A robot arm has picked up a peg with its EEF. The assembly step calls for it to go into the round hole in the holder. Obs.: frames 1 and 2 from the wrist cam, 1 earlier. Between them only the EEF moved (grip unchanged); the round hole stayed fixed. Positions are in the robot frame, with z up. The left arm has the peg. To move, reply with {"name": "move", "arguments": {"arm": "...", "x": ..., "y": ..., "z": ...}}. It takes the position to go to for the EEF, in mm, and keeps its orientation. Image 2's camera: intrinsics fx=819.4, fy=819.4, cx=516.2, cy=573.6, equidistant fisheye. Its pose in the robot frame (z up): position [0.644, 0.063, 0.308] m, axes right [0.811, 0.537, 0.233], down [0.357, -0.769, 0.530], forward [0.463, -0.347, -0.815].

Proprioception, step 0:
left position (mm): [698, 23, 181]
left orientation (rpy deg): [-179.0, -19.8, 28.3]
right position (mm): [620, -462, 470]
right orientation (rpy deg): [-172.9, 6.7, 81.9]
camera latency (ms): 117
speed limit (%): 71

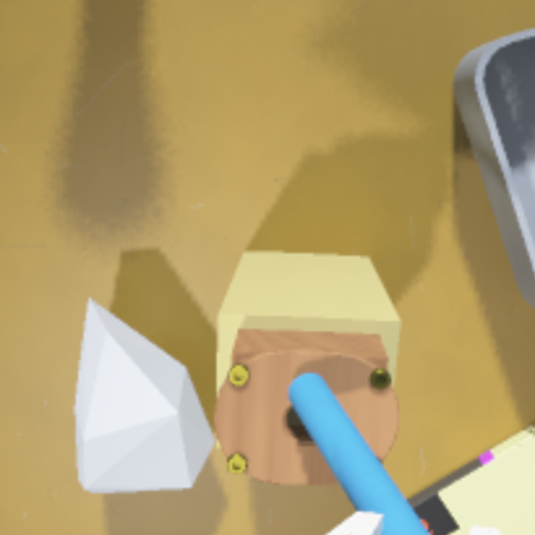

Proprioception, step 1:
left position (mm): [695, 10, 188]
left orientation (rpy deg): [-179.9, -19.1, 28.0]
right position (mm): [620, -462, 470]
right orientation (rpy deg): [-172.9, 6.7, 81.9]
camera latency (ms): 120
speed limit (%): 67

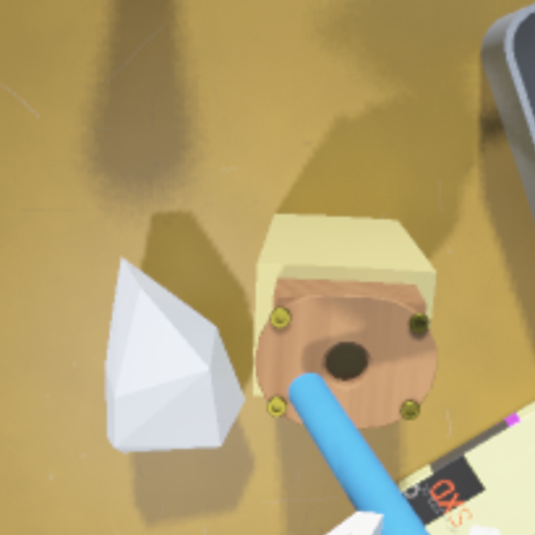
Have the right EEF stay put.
{"name": "move", "arguments": {"arm": "right", "x": 620, "y": -462, "z": 470}}
